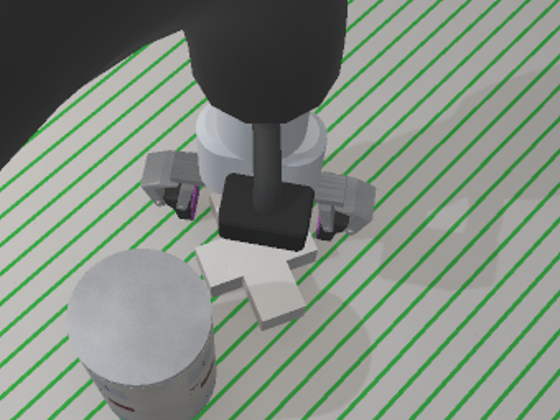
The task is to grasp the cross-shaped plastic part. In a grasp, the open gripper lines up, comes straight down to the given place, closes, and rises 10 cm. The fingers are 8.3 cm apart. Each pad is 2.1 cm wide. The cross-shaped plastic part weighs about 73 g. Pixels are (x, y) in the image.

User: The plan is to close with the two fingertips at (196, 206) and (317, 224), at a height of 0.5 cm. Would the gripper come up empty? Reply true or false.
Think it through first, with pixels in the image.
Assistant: Way in: clear.
The fingers overlap it by 1.4 cm from their tips.
Width at the pads: 6.5 cm
Once gripped, the pads press on it about 5° from head-on.
Weight: about 73 g
Center of mass: (256, 254), 2.9 cm horizontally from the middle of where it's gripped
The pads can hold that.
Answer: false
